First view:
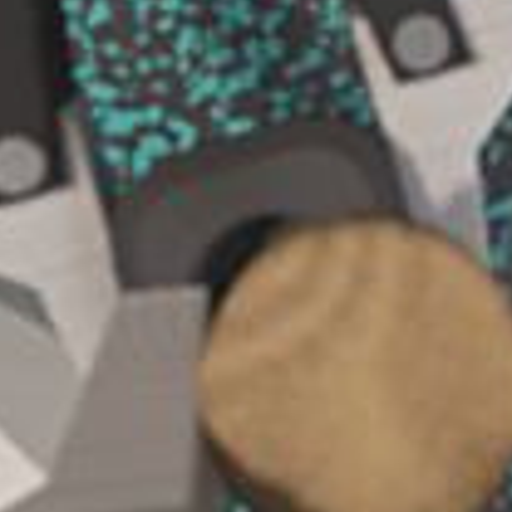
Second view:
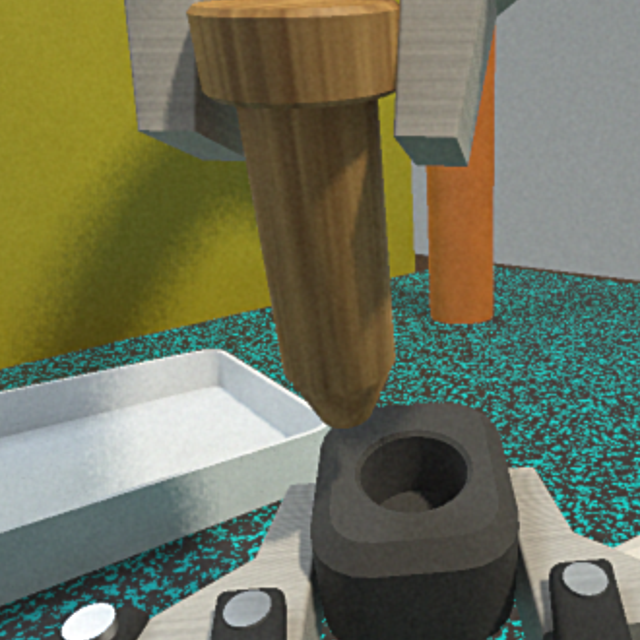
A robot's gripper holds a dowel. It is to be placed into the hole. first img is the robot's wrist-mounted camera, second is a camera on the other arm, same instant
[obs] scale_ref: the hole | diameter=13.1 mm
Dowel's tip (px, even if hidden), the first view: x=360, y=280
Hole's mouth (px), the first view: x=274, y=298
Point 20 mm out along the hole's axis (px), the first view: x=261, y=342
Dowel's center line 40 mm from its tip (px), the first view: x=368, y=390
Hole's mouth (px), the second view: x=413, y=468
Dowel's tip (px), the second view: x=346, y=411
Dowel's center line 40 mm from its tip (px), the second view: x=297, y=11
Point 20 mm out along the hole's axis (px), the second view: x=406, y=326
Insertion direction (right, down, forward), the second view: [0.01, 0.86, 0.51]
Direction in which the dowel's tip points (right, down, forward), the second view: [0.01, 0.86, 0.51]
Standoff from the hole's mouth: 0.97 cm
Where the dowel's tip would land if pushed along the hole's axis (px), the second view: x=353, y=475
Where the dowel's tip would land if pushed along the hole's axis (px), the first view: x=359, y=264
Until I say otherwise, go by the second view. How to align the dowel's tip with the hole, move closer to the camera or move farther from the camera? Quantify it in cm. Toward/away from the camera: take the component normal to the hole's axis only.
Farther, 0.01 cm
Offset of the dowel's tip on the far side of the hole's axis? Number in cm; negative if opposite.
-0.01
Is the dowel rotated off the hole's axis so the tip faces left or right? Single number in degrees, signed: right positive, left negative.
0
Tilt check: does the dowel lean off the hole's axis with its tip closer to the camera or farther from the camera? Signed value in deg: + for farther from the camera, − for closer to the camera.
0
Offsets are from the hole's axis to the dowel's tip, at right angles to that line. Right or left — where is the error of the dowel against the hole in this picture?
Left
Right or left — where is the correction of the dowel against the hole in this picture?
Right
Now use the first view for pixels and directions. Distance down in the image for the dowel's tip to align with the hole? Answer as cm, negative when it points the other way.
0.26
